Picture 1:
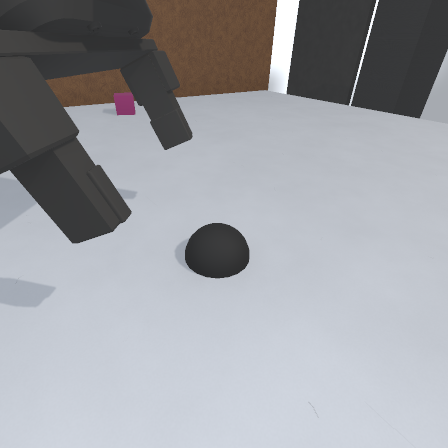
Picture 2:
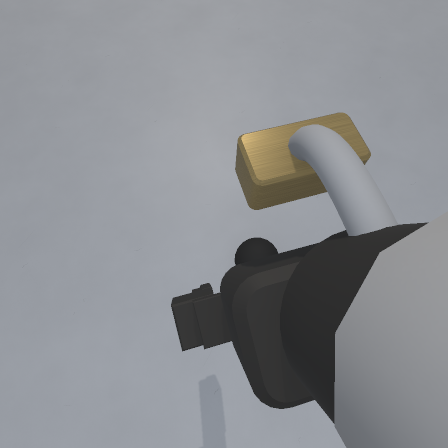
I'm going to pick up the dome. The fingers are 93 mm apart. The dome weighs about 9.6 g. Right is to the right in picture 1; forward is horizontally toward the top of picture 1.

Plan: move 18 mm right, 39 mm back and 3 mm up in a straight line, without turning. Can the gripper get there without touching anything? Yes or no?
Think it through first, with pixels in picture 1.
Path of the gripper's tip: (153, 172) to (177, 205)
Height above the table: 51 mm to 54 mm
Nothing is in the way.
Answer: Yes
